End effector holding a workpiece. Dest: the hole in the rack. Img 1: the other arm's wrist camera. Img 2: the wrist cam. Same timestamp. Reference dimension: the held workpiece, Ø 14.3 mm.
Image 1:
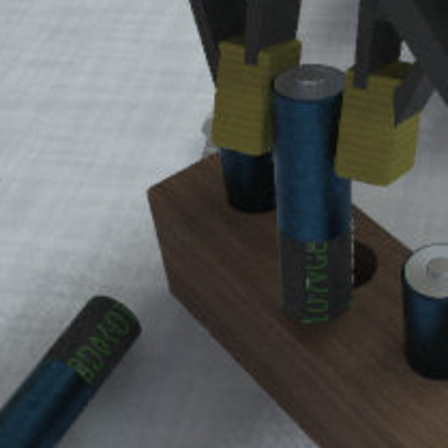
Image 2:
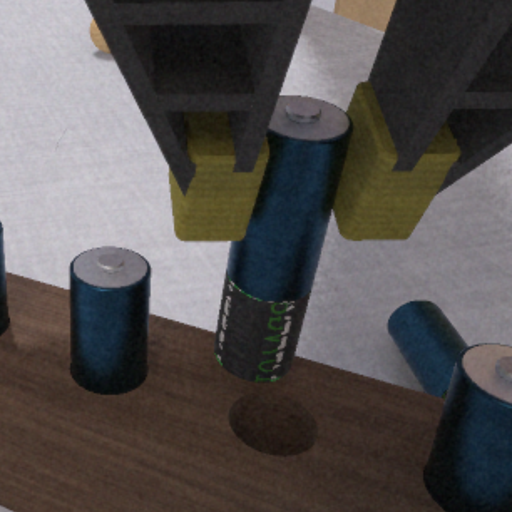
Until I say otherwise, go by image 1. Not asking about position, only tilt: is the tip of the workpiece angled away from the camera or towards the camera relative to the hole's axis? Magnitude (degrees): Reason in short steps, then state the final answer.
Tip at [316, 300]
50 mm back along its center line: [310, 81]
If it were straight, that would be at [293, 105]
The difference has a component of 25.1 px away from the camera
At about 3.5 px/mm, that's 25.1 / 3.5 = 7.2 mm
Its top leans asin(7.2 / 50) = 8° that way, so its tip points towards the camera
Answer: towards, 8°
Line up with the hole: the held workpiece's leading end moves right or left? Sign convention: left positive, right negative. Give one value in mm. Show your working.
Tip at [316, 300], hole at [343, 264]
Gap along the axis ≈ 3.6 mm
Pushed straight in, it lands at [318, 312]
Its miss has a component of 29.8 px left
Scale that way ≈ 4.89 px/mm
Offset = 29.8 / 4.89 = 6.1 mm
Answer: -6.1
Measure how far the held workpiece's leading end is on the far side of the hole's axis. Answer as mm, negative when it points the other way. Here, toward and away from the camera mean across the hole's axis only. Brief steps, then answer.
Image 1: tip at [316, 300], hole at [343, 264]
Image 2: tip at [252, 353], hole at [272, 422]
Let g be the gap along the axis, d the offset away from image 1's camera, and s the offset to the right in image 1
s ≈ -6.1 mm
In image 1 it looks -6.5 mm out along the axis: 0.69 g + 0.72 d + 0.01 s = -6.5
In image 2 it looks 11.3 mm out along the axis: 0.73 g - 0.45 d - 0.51 s = 11.3
Solving: g = 3.6 mm, d = -12.4 mm
Answer: -12.4
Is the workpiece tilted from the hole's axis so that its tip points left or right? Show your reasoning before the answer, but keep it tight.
Tip at [316, 300]
50 mm back along its center line: [310, 81]
If it were straight, that would be at [293, 105]
The difference has a component of 19.7 px right
At about 5.76 px/mm, that's 19.7 / 5.76 = 3.4 mm
Its top leans asin(3.4 / 50) = 4° that way, so its tip points left
Answer: left
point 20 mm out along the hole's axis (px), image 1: [336, 195]
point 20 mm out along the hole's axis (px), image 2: [286, 326]
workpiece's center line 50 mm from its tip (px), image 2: [302, 116]
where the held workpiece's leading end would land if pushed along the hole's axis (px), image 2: [250, 368]
